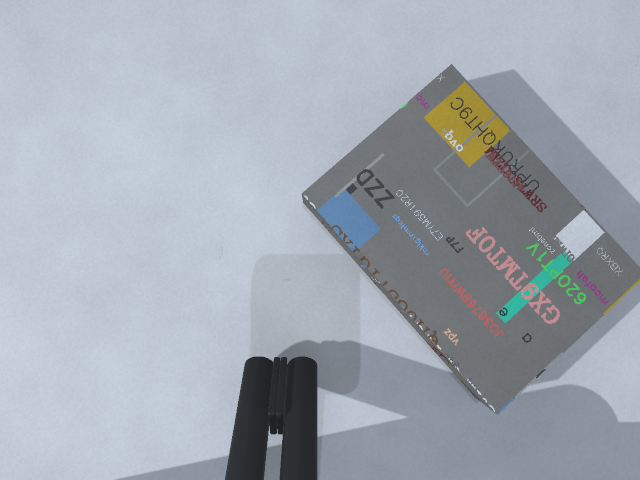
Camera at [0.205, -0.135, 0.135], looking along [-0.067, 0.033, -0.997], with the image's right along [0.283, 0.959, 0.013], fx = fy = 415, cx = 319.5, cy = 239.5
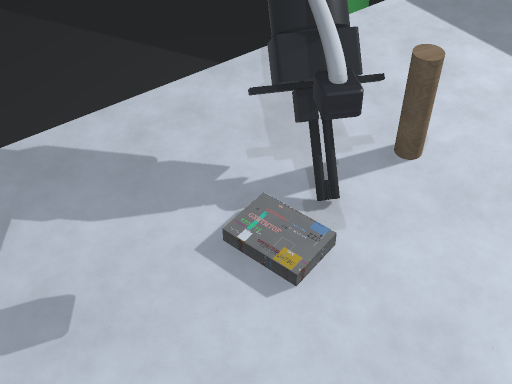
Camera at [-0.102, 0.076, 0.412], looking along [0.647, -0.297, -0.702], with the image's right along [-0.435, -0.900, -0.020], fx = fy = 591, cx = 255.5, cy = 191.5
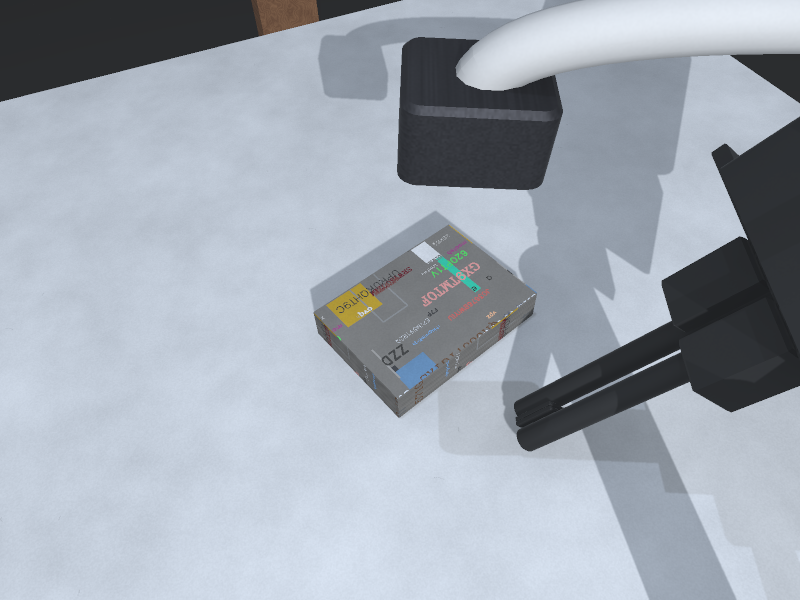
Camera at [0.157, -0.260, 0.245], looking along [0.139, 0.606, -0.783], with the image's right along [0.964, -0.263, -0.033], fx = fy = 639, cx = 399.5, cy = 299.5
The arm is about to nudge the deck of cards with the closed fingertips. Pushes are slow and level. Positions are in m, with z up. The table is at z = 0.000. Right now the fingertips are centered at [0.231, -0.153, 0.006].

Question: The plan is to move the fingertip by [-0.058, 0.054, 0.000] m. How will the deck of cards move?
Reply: It slides, and turns clockwise by about 45° (seen from above).

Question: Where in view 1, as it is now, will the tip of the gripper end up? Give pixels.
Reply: [395, 140]
